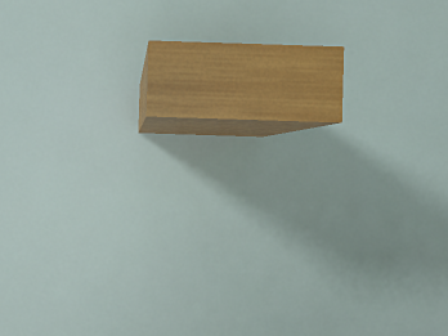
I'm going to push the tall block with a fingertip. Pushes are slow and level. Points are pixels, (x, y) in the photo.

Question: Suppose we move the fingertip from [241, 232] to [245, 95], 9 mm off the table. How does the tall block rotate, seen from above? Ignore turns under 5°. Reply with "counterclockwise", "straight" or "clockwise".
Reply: counterclockwise
